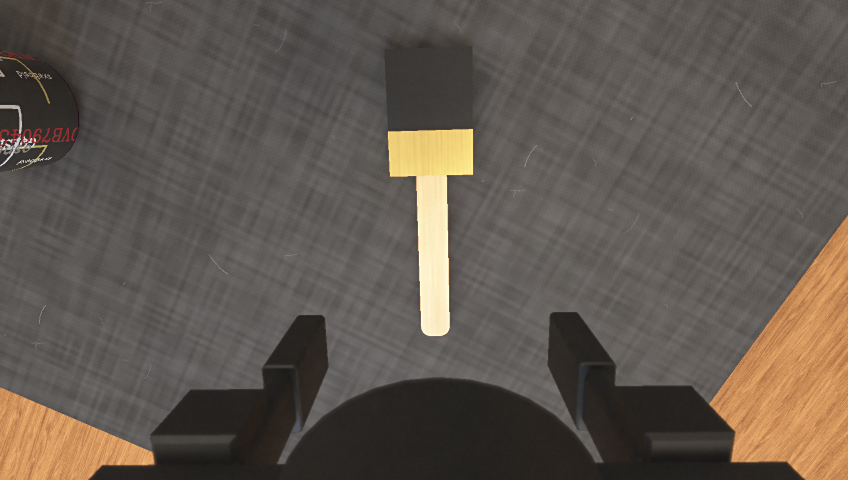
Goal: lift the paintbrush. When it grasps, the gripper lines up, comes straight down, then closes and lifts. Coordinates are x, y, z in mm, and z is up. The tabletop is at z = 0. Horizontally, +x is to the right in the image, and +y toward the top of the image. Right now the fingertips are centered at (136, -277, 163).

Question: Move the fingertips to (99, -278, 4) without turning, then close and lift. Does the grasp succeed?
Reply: No

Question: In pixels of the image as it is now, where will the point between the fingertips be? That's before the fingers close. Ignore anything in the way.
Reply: (376, 229)

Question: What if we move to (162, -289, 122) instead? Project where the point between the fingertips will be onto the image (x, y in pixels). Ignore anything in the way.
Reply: (502, 323)

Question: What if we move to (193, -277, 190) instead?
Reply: (660, 389)

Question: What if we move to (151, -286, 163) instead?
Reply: (485, 366)

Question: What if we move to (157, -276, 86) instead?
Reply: (482, 266)

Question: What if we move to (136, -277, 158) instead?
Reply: (436, 333)

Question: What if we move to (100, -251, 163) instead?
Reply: (318, 258)

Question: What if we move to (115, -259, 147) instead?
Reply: (374, 268)

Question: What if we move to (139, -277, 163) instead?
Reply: (447, 341)
